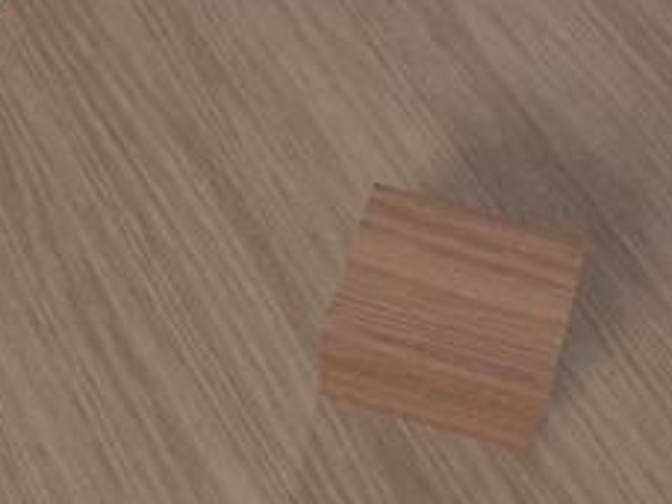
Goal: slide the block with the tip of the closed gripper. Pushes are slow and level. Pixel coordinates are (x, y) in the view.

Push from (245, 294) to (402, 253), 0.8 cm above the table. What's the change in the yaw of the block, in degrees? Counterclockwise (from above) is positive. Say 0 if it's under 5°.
-22
